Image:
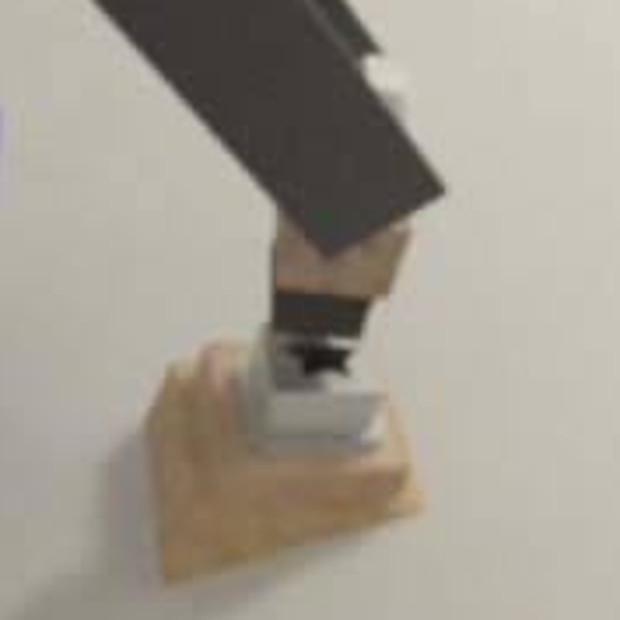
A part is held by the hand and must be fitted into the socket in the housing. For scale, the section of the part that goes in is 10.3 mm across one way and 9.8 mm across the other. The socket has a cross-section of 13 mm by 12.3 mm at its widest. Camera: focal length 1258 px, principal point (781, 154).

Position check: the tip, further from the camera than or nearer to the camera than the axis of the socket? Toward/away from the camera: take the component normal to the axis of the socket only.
further

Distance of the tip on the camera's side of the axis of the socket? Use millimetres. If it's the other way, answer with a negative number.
-5.1

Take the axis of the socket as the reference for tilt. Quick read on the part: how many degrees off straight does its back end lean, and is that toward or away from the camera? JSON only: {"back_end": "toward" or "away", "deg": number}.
{"back_end": "toward", "deg": 5}

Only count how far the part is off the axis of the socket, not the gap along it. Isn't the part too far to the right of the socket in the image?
No

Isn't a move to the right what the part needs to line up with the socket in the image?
Yes
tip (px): (302, 327)
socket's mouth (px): (321, 356)
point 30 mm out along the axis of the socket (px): (369, 199)
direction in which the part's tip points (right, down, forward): [-0.41, 0.80, 0.44]
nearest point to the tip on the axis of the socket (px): (323, 351)
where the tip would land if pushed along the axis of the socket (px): (301, 332)
